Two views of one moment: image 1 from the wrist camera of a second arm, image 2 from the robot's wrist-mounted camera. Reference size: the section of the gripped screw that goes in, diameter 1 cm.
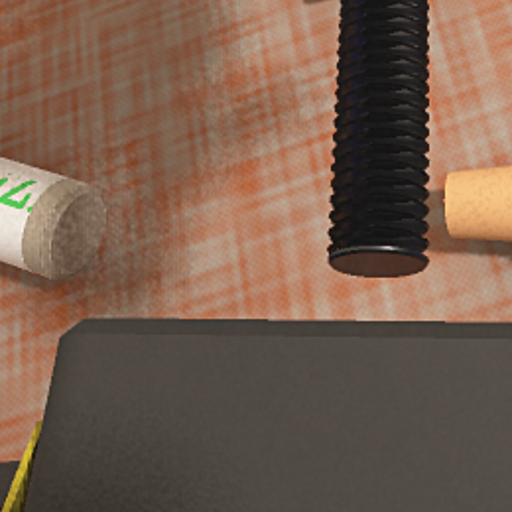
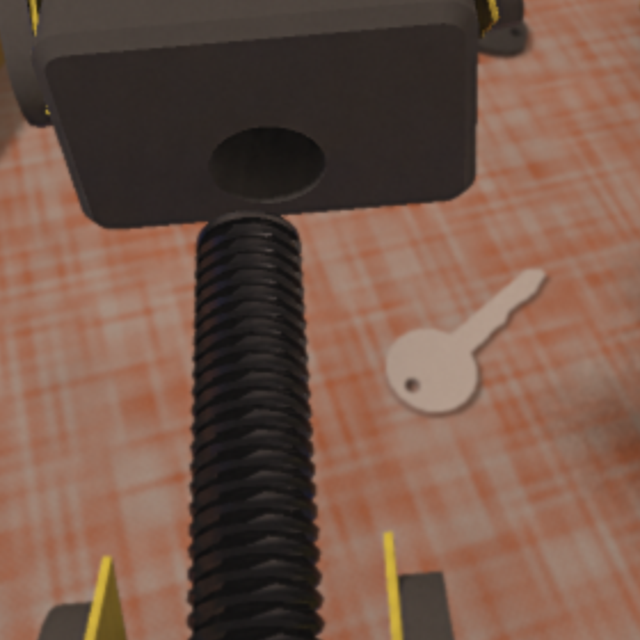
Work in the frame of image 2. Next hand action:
Shift the gripped screw 0.19 cm right and 0.08 cm to the near side. Then slide it straight in.
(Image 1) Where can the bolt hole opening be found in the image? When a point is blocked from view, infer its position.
(351, 357)
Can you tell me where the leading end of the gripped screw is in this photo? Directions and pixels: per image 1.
(377, 265)
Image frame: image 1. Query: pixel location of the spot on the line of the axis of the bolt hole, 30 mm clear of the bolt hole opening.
(367, 51)
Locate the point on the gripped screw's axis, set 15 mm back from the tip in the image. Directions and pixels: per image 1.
(381, 115)
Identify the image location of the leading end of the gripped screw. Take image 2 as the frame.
(248, 239)
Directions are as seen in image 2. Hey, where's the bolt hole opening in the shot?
(267, 166)
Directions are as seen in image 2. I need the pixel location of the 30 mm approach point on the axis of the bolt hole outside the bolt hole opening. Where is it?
(271, 465)
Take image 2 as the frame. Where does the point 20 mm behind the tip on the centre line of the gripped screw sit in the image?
(252, 449)
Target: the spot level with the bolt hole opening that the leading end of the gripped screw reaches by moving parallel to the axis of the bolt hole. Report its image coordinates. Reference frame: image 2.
(248, 171)
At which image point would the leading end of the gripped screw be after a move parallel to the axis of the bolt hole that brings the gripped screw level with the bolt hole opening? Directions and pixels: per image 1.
(374, 359)
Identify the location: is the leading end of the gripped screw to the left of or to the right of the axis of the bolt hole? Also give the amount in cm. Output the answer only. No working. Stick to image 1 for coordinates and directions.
right, 0.20 cm
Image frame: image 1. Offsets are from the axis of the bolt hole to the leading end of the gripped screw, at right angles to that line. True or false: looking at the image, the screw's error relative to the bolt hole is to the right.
True
